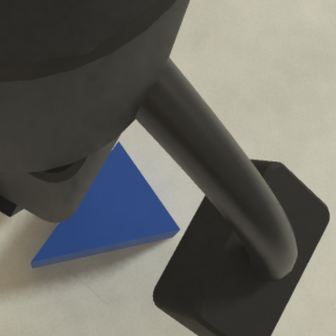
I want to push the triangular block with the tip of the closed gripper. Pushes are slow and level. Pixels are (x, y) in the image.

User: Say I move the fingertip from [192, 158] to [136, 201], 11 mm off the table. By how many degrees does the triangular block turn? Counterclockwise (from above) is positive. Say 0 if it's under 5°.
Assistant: 0
